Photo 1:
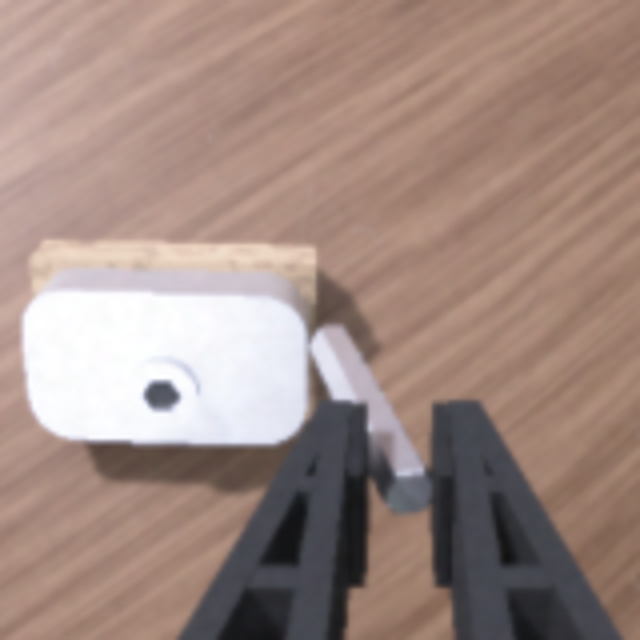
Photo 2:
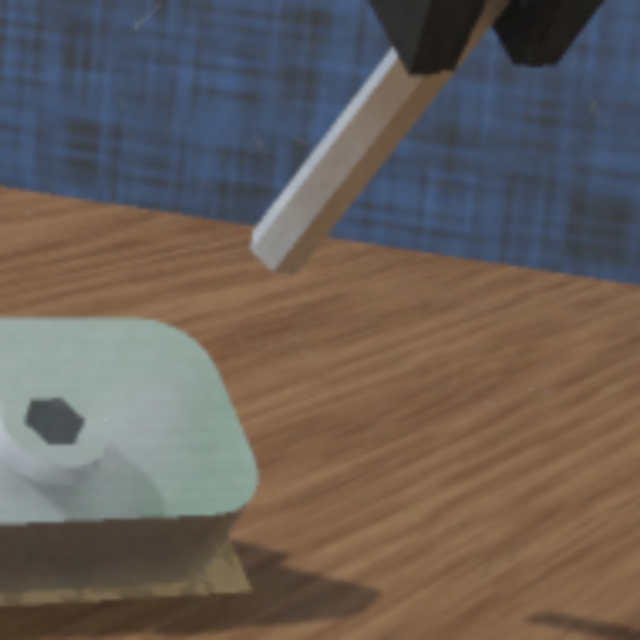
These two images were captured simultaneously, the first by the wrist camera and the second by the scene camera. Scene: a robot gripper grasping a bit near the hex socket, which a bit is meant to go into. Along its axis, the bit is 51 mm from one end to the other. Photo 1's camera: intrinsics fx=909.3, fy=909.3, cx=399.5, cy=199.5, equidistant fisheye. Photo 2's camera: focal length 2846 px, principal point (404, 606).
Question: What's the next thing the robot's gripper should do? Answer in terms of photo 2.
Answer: Swing the bit's rear end 7 deg to the left and 7 deg toward the viewer, pivoting on its tip. Twist it 3 deg clockwise, as seen from its rear end. Shift the bit 14 mm to the left and 34 mm toward the viewer. Then slide it straight in.
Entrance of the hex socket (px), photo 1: (161, 396)
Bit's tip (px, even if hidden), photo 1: (331, 343)
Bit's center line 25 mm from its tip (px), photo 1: (364, 406)
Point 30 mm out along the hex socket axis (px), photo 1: (138, 477)
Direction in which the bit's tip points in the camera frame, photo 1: [-0.27, -0.24, 0.93]
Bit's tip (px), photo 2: (272, 255)
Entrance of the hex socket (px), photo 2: (55, 421)
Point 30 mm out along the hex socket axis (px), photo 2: (139, 258)
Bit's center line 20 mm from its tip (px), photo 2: (354, 149)
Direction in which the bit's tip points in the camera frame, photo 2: [-0.54, 0.59, 0.60]
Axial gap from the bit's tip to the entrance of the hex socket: 12 mm
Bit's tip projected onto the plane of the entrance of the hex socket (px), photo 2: (239, 314)
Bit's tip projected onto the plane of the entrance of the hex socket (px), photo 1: (328, 318)
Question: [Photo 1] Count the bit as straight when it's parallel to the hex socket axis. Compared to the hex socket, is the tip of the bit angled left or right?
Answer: Left.
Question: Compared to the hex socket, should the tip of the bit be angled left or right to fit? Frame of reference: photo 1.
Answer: Right.
